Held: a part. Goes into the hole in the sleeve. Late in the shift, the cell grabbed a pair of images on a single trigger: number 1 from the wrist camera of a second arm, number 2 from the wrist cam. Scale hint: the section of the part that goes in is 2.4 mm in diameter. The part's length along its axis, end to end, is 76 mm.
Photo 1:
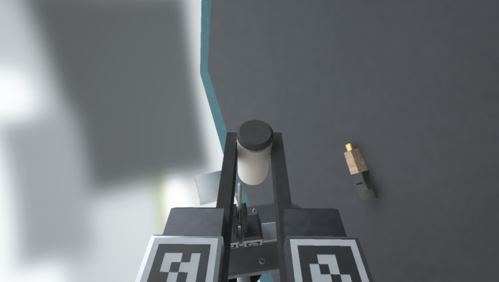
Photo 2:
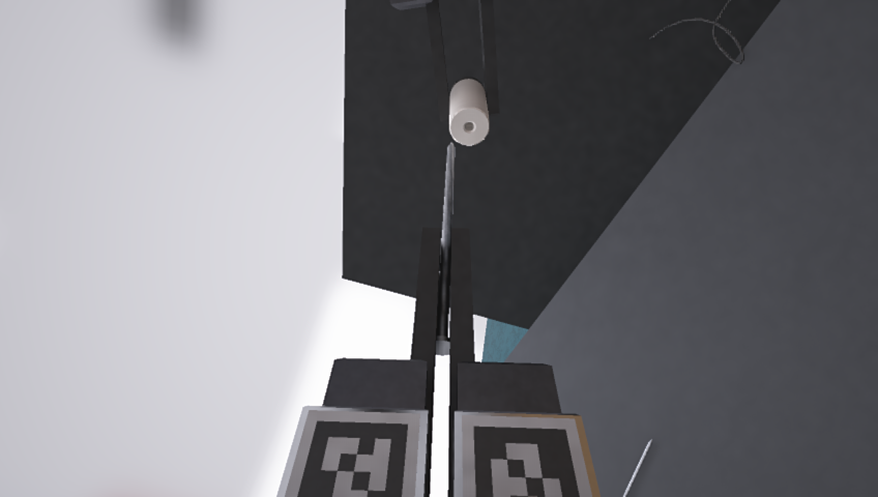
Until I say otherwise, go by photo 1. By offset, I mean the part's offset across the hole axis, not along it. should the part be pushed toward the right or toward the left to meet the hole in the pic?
toward the right

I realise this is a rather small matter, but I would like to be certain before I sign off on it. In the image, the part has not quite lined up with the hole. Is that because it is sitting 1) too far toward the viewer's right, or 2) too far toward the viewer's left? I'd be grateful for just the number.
2

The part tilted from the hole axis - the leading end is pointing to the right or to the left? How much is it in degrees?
right, 1 deg

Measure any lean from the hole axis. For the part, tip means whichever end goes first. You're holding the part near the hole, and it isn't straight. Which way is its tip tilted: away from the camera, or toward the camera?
toward

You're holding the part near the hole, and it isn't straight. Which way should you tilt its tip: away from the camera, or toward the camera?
away

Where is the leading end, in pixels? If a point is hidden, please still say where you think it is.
(240, 182)

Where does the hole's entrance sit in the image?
(252, 172)

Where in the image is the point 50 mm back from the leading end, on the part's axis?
(239, 211)

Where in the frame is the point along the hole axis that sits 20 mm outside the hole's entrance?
(251, 190)

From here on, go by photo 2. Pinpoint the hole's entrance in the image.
(469, 127)

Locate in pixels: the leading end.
(451, 142)

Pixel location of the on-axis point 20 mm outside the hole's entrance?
(471, 156)

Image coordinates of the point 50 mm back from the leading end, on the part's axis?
(446, 252)

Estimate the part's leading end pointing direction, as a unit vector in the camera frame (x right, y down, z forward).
[0.05, -0.70, 0.72]

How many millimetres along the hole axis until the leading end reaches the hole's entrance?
10.3 mm

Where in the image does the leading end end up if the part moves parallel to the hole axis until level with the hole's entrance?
(451, 128)

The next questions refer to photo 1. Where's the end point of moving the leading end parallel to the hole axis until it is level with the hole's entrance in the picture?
(239, 172)

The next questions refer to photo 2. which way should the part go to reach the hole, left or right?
right
